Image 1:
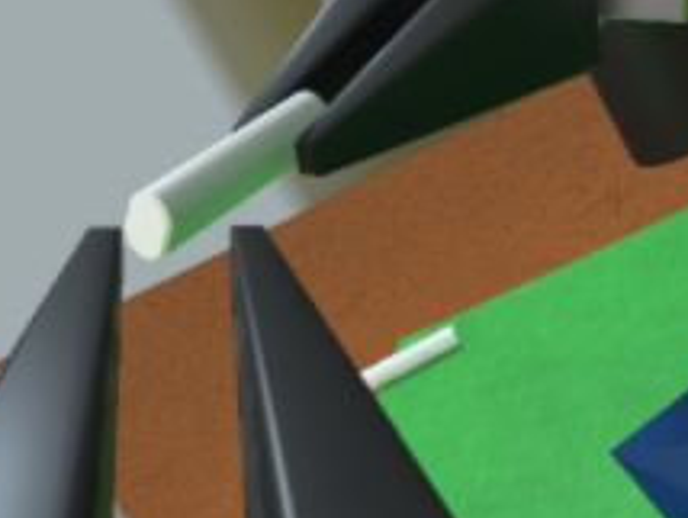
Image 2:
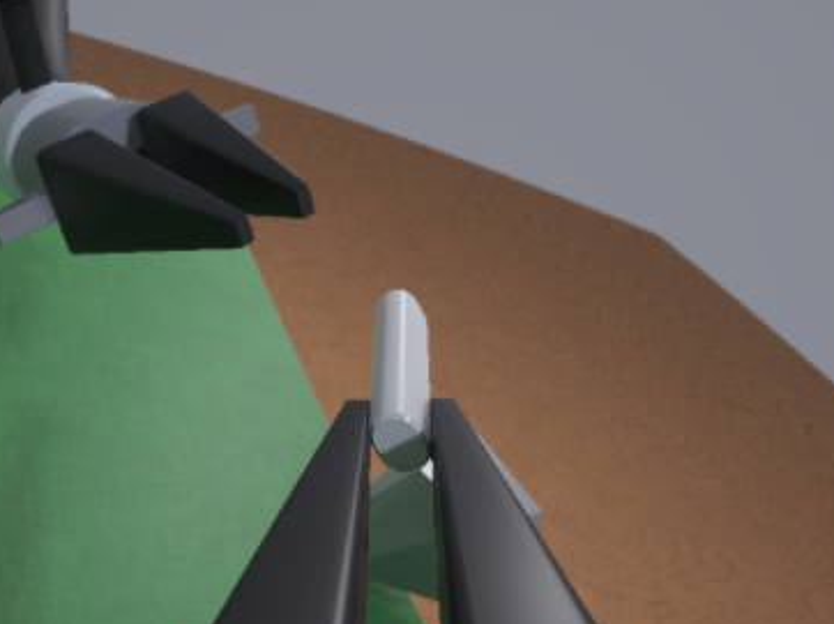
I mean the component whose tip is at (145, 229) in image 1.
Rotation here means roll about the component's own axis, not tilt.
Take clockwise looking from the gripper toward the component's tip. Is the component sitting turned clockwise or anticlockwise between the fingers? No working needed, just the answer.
Anticlockwise
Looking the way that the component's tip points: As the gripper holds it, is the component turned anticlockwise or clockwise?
Anticlockwise
